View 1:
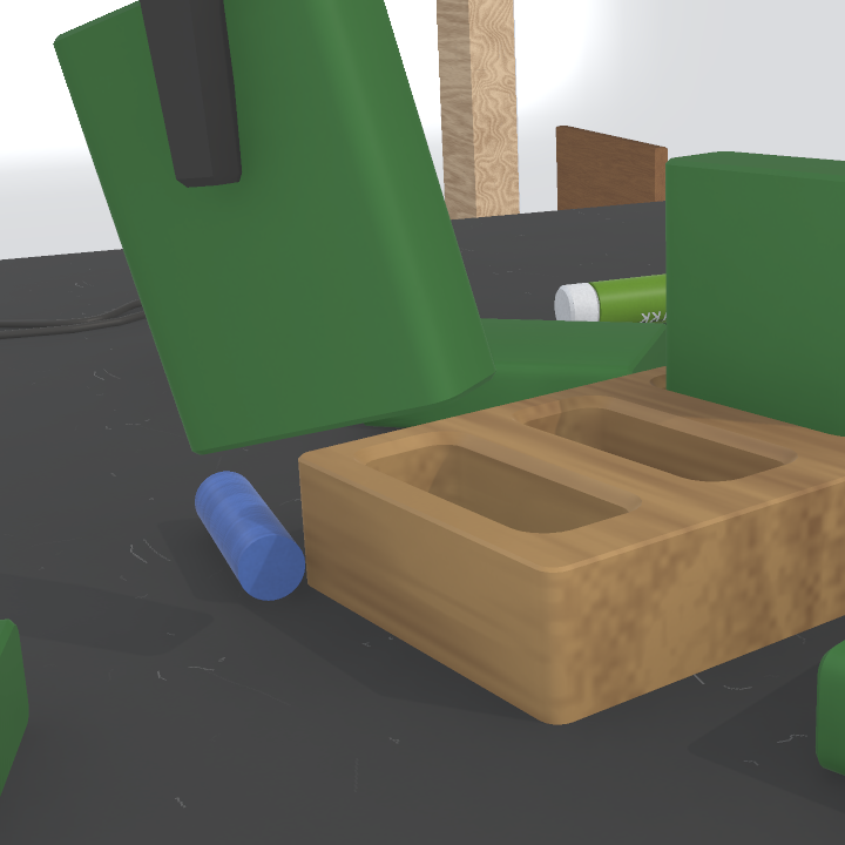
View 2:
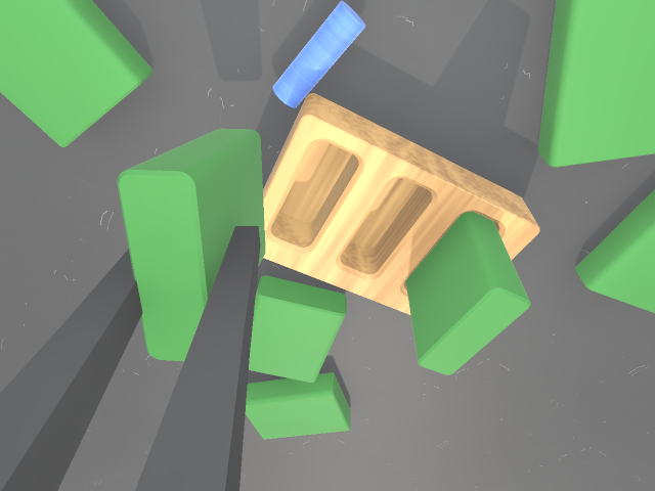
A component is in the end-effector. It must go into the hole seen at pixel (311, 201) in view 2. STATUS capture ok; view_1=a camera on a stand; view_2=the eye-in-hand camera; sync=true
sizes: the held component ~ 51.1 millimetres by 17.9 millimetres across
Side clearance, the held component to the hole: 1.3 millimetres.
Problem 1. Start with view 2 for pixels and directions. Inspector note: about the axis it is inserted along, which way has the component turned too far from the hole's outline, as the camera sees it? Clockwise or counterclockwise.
counterclockwise
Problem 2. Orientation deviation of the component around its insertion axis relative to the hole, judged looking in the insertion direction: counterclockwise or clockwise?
counterclockwise
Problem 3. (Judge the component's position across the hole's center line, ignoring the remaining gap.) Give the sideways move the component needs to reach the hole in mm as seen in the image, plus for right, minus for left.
+28.2 mm
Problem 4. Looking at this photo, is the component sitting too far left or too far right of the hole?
It's sitting too far left.
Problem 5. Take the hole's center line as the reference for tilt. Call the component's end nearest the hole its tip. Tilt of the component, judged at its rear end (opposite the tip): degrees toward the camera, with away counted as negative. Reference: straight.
14°
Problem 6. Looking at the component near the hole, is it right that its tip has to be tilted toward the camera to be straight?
Yes
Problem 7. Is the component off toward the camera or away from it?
toward
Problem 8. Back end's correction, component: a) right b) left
a
